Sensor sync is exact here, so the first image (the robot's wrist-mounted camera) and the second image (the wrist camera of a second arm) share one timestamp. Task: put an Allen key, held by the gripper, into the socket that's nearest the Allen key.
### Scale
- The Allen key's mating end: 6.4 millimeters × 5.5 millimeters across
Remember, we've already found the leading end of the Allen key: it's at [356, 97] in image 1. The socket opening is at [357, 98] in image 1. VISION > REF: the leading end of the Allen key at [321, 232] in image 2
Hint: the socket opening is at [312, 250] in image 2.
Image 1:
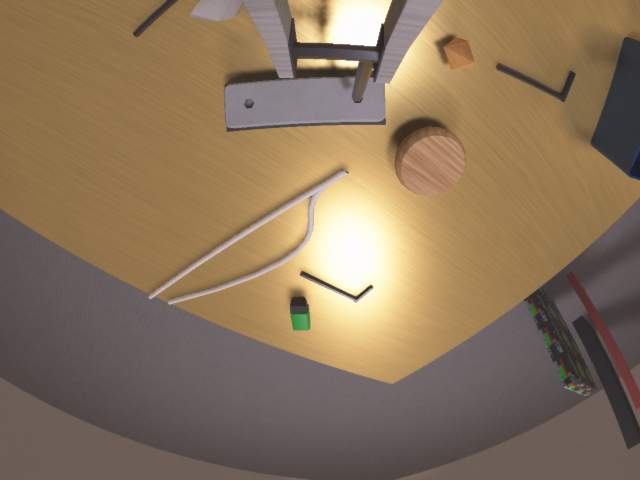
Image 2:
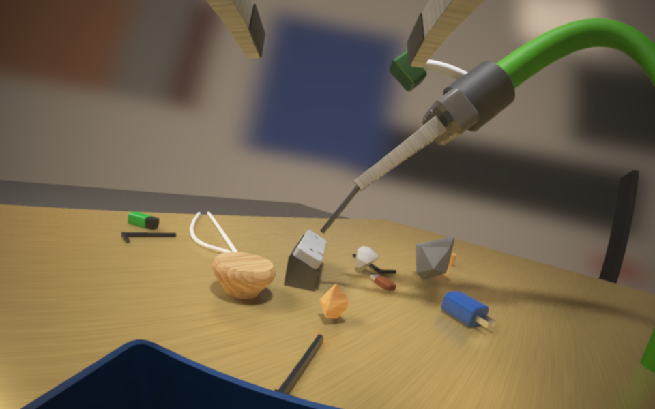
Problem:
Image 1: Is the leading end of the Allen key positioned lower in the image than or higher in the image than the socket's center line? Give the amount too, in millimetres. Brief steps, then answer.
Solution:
Tip at [356, 97], socket at [357, 98]
Gap along the axis ≈ 21.8 mm
Pushed straight in, it lands at [353, 100]
Its miss has a component of 2.9 px down in the image
Scale that way ≈ 1.5 px/mm
Offset = 2.9 / 1.5 = 1.9 mm
Final answer: lower, 1.9 mm
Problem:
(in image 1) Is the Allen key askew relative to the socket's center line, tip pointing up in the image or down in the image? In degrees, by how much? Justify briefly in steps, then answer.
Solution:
Tip at [356, 97]
50 mm back along its center line: [363, 73]
If it were straight, that would be at [369, 84]
The difference has a component of 10.4 px up in the image
At about 2.19 px/mm, that's 10.4 / 2.19 = 4.7 mm
Its tail end leans asin(4.7 / 50) = 5° that way, so its tip points down in the image
Final answer: down, 5°
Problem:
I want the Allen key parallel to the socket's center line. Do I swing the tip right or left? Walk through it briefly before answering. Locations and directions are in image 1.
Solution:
Tip at [356, 97]
50 mm back along its center line: [363, 73]
If it were straight, that would be at [369, 84]
The difference has a component of 5.5 px left
At about 2.29 px/mm, that's 5.5 / 2.29 = 2.4 mm
Its tail end leans asin(2.4 / 50) = 3° that way, so its tip points right
Final answer: left
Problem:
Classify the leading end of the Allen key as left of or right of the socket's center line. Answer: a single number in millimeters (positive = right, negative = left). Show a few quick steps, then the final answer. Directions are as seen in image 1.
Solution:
Tip at [356, 97], socket at [357, 98]
Gap along the axis ≈ 21.8 mm
Pushed straight in, it lands at [353, 100]
Its miss has a component of 4.2 px left
Scale that way ≈ 1.55 px/mm
Offset = 4.2 / 1.55 = 2.7 mm
Final answer: -2.7
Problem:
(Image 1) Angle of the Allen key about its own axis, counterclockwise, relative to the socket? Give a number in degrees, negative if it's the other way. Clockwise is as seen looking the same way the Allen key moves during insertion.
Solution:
-5
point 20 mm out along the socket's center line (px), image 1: [361, 94]
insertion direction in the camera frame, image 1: [-0.02, -0.30, 0.95]
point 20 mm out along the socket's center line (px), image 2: [322, 235]
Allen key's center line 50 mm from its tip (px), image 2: [351, 196]
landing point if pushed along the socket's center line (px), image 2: [310, 248]
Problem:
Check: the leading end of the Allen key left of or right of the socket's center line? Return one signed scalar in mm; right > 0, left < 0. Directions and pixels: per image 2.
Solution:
-2.0
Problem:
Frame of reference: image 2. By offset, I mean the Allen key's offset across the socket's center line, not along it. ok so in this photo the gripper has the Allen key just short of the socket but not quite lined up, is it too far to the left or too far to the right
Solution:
too far to the left
